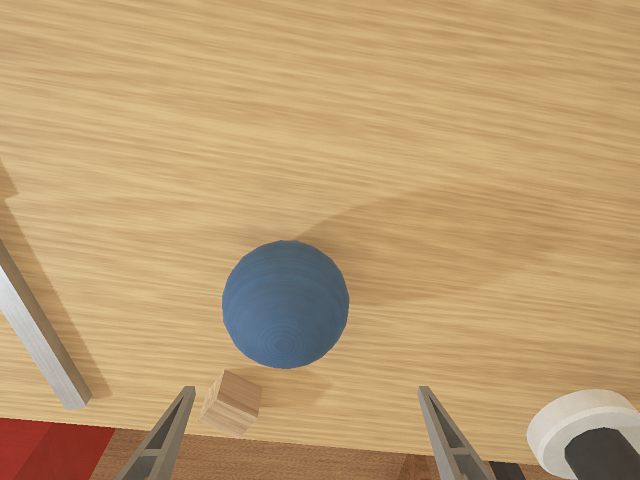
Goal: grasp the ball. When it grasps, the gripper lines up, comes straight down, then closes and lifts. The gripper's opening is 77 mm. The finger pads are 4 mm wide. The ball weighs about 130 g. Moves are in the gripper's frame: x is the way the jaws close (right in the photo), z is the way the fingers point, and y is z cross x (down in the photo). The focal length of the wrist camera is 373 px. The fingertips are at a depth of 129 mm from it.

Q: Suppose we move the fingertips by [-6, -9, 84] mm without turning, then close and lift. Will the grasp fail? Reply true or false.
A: true

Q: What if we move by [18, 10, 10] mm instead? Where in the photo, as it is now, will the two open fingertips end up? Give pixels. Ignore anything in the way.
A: [254, 388] and [454, 388]
